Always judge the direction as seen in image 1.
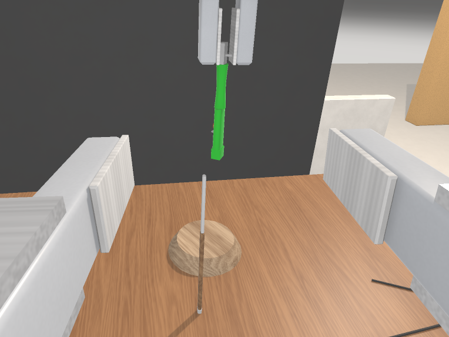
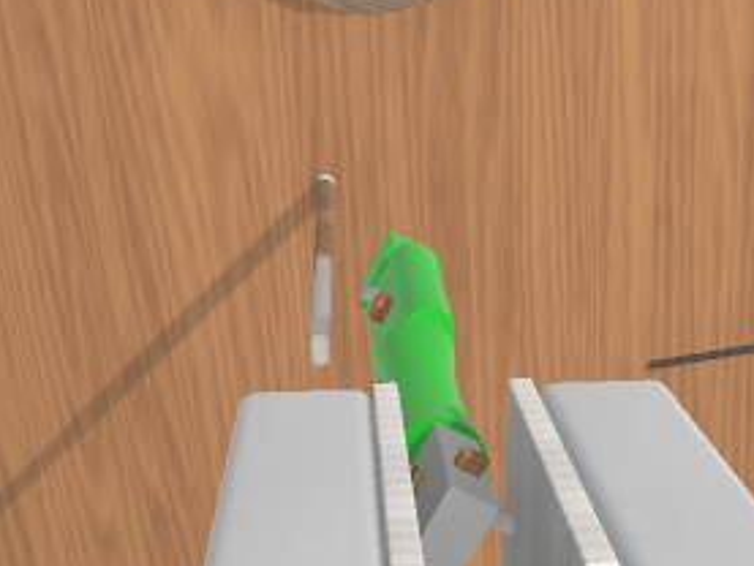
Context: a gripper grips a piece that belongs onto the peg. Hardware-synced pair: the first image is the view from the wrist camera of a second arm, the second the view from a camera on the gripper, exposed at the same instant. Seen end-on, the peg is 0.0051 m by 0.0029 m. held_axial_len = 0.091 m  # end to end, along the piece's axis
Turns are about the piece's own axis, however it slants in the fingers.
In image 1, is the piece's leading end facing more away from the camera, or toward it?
Away
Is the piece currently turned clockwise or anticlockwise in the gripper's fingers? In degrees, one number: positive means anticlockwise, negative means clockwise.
-28
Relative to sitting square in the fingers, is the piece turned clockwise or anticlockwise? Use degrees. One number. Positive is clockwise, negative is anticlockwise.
28
